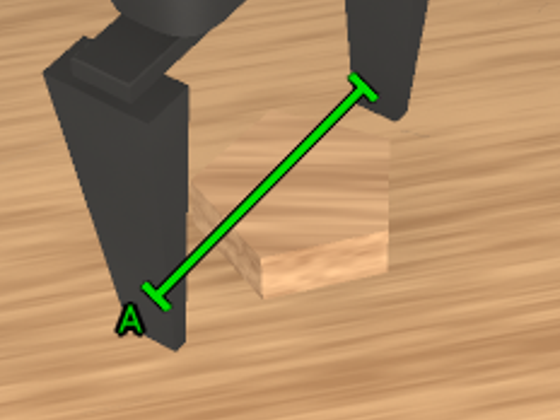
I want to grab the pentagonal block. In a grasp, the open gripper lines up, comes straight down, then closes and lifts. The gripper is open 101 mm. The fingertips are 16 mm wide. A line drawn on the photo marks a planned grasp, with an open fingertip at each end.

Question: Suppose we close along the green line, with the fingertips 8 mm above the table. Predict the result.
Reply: It's held firmly, and lifts cleanly.
